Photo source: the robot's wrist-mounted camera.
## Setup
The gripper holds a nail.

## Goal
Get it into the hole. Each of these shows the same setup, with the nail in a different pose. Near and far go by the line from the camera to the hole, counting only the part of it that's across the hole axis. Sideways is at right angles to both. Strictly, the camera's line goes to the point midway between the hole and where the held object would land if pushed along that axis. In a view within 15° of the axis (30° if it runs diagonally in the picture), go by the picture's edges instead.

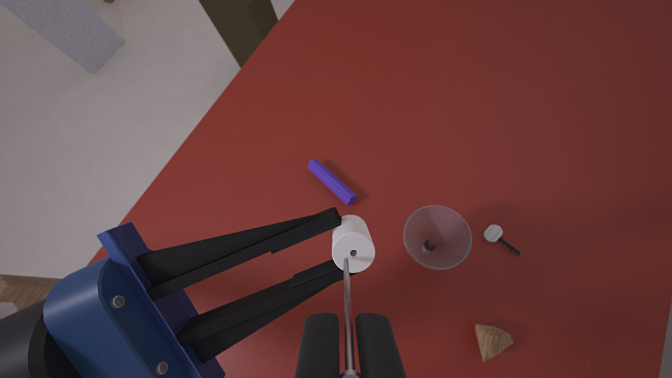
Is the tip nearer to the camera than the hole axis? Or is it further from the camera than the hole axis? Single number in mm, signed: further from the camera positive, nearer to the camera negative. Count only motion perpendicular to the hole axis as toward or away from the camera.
1.2
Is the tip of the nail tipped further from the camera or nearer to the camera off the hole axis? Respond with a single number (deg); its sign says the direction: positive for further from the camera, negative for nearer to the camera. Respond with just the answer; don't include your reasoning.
-0.7
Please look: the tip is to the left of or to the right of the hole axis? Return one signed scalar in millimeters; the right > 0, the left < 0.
-3.0
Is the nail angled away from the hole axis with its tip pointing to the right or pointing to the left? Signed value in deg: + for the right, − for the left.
1.1
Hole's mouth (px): (353, 253)
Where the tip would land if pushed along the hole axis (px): (345, 257)
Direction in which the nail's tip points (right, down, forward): [0.01, -0.19, 0.98]
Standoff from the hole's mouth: 0.2 mm

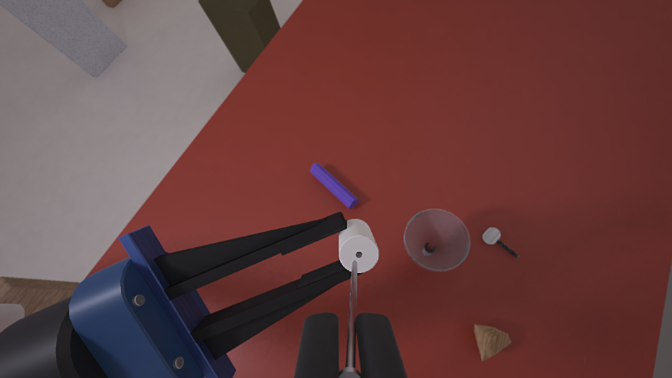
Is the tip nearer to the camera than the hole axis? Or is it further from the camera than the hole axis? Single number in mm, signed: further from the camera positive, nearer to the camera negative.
-1.5
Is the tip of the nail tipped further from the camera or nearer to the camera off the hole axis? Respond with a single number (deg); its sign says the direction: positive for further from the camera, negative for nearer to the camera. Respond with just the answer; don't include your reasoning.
1.2
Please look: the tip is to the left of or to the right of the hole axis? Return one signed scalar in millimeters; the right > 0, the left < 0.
-1.9
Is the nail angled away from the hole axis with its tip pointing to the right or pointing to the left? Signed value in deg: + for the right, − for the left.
4.8
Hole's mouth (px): (359, 254)
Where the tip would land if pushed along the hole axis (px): (353, 252)
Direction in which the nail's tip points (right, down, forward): [0.08, -0.16, 0.98]
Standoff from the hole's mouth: 7.8 mm

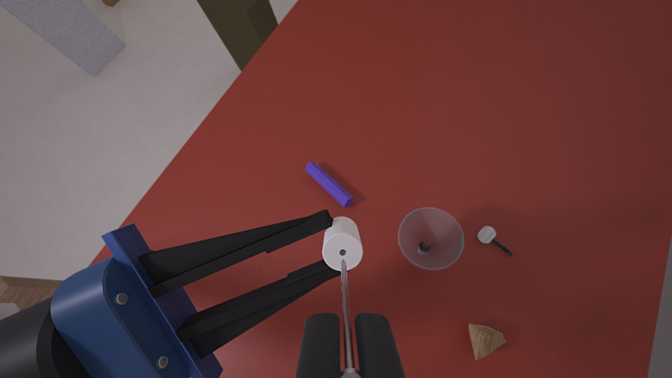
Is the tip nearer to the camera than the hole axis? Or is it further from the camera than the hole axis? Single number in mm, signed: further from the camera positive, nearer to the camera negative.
0.0
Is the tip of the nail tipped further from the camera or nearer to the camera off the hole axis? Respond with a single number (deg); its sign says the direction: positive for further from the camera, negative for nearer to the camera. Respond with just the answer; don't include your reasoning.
0.0
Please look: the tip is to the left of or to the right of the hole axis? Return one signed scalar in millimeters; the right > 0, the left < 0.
0.0
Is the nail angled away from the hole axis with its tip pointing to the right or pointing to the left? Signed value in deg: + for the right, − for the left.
0.0
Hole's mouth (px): (342, 252)
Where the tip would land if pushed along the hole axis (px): (342, 252)
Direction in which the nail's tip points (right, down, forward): [-0.01, -0.17, 0.99]
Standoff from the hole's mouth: 6.4 mm

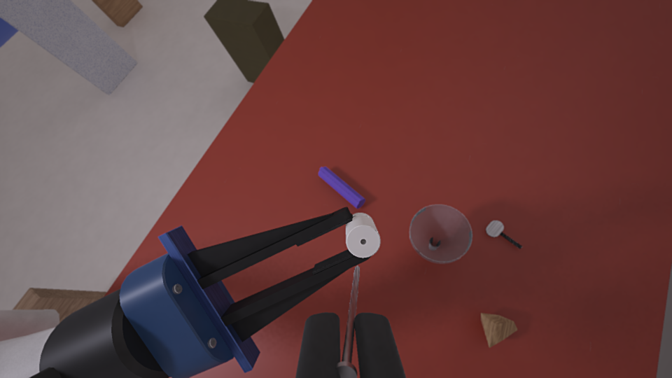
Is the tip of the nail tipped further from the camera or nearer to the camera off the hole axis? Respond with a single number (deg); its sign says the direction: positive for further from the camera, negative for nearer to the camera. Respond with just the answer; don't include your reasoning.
4.0
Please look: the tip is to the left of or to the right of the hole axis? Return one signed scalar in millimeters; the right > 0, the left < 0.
-4.0
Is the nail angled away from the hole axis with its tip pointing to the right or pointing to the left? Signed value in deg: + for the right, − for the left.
4.9
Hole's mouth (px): (363, 241)
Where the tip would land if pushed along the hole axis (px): (354, 242)
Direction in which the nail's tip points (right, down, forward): [0.11, -0.10, 0.99]
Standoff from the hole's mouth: 25.4 mm

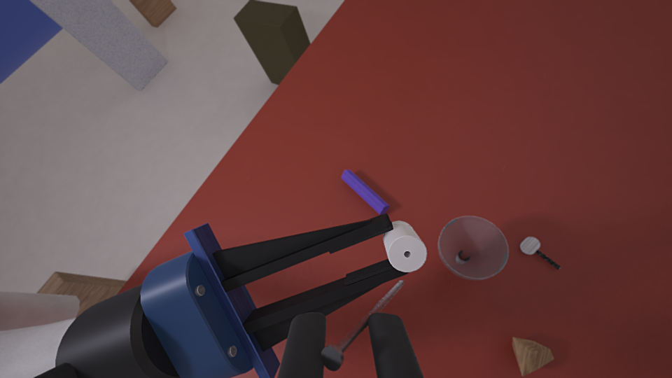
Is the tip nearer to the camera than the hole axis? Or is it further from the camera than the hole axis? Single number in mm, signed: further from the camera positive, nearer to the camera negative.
1.7
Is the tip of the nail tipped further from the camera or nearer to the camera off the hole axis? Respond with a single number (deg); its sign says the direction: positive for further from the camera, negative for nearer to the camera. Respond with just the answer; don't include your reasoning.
17.5
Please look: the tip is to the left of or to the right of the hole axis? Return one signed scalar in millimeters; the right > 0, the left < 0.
-5.1
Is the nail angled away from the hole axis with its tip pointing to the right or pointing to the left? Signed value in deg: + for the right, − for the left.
17.9
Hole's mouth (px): (407, 254)
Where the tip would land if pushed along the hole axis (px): (397, 262)
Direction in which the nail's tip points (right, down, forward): [0.46, 0.02, 0.89]
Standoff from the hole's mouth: 16.1 mm

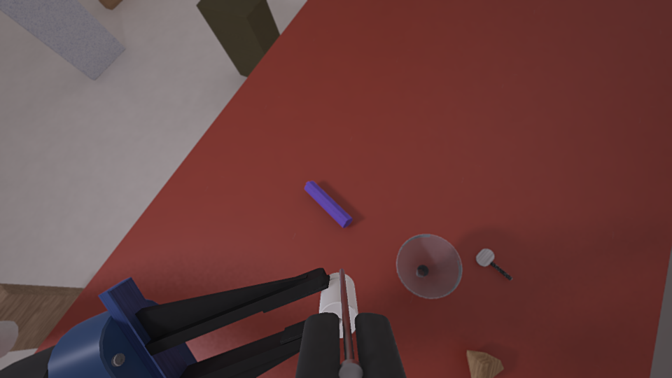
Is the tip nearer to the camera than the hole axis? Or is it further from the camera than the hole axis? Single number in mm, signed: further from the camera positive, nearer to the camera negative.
-22.6
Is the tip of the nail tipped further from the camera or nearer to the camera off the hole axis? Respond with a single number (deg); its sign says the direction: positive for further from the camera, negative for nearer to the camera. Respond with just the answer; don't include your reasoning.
5.5
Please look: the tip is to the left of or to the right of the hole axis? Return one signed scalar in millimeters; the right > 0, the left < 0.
1.6
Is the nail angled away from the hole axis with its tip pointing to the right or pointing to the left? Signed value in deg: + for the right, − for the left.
-0.8
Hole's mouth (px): (338, 320)
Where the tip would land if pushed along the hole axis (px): (341, 265)
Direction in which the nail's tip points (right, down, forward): [-0.02, -0.08, 1.00]
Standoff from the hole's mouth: 2.4 mm

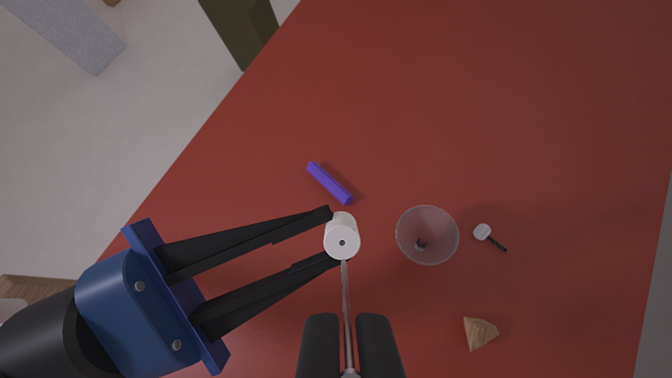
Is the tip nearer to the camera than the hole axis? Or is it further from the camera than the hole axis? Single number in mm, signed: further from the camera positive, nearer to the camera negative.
-0.2
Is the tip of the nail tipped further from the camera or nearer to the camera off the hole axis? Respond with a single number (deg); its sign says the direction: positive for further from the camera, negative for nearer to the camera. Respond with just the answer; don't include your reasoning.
-0.2
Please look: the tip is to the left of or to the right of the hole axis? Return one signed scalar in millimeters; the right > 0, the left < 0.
0.2
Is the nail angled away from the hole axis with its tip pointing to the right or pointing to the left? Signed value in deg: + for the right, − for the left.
0.1
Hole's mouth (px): (342, 243)
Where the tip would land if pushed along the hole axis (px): (342, 242)
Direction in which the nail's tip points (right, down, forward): [-0.01, -0.18, 0.98]
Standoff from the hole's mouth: 16.9 mm

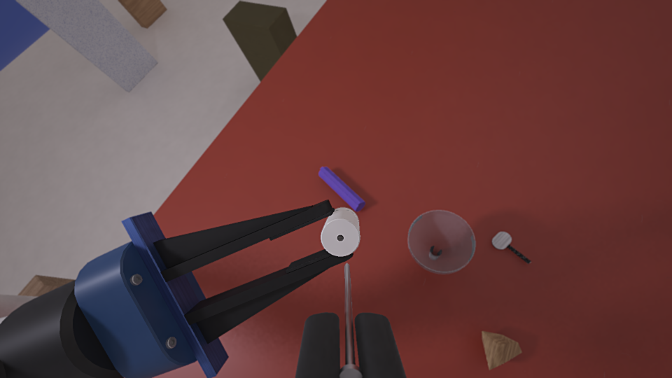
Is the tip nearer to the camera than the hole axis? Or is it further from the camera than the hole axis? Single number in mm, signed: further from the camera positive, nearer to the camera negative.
5.9
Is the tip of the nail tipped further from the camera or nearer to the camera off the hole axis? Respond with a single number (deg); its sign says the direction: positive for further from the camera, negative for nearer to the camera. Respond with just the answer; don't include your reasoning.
0.3
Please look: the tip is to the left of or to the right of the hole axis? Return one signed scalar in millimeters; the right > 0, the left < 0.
3.6
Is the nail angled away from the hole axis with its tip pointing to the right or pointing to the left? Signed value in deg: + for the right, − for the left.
-2.2
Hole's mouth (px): (340, 238)
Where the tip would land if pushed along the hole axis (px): (347, 253)
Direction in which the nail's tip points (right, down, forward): [0.02, -0.13, 0.99]
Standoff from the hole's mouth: 10.4 mm
